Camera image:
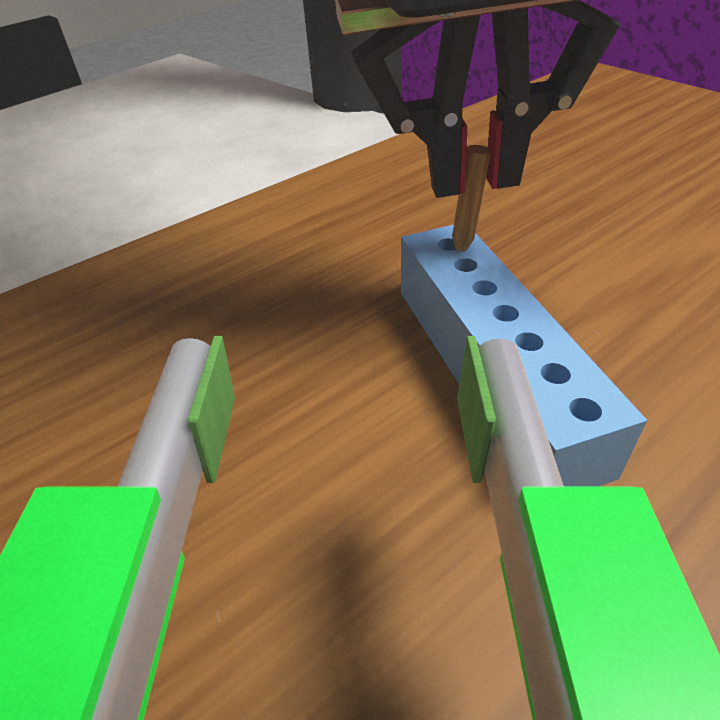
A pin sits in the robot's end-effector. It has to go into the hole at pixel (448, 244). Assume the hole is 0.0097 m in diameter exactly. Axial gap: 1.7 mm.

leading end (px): (461, 249)
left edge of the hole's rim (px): (437, 243)
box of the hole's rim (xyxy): [437, 238, 459, 250]
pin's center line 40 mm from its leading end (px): (477, 154)
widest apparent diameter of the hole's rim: 23 px
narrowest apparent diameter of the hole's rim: 12 px
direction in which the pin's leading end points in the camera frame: [-0.04, 0.76, 0.65]
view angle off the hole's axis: 57 degrees
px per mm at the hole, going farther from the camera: 1.3
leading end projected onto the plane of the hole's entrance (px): (460, 252)
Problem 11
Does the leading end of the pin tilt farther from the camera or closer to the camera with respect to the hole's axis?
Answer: closer
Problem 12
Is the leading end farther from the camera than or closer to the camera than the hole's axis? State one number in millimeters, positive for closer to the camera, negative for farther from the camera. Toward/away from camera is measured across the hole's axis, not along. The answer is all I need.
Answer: +6
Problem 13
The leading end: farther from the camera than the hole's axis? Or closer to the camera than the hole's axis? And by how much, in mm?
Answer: closer, 6 mm
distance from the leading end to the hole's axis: 8 mm
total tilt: 7 degrees
